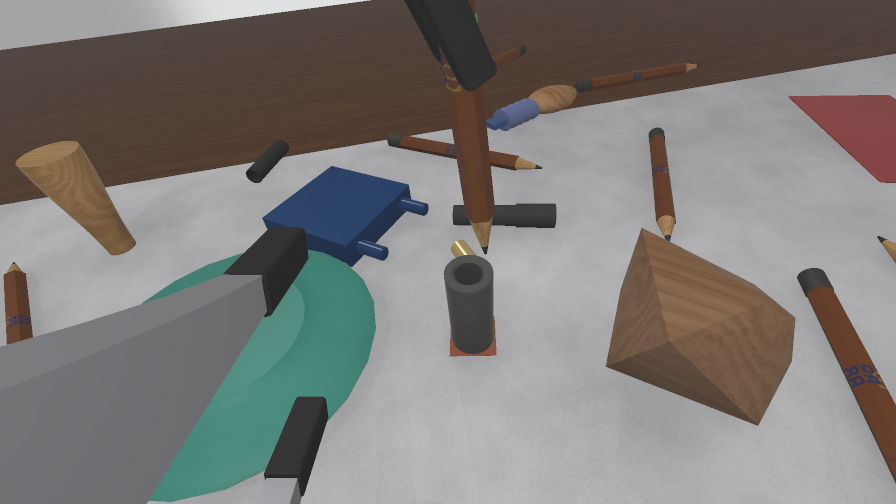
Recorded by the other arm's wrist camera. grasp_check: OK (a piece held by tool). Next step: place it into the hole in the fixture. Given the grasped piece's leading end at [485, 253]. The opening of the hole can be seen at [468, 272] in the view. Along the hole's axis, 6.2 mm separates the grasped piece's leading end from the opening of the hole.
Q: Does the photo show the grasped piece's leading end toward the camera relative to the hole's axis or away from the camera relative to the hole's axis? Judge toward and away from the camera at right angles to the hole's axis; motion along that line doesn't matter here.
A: away

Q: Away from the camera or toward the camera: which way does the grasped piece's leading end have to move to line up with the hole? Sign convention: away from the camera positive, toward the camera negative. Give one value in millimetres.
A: -2.8

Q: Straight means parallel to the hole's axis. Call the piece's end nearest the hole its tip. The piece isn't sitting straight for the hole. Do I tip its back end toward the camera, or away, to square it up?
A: Toward

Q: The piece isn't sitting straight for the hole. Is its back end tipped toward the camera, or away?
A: Away

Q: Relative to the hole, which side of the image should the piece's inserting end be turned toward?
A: Left

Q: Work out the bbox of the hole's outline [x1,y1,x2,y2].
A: [453, 261, 483, 283]

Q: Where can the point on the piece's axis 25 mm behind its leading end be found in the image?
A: [477, 192]

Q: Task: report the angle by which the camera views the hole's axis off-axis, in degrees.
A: 41.2

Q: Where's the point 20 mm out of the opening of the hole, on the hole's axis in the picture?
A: [465, 231]

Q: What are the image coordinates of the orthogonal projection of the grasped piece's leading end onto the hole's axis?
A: [467, 260]
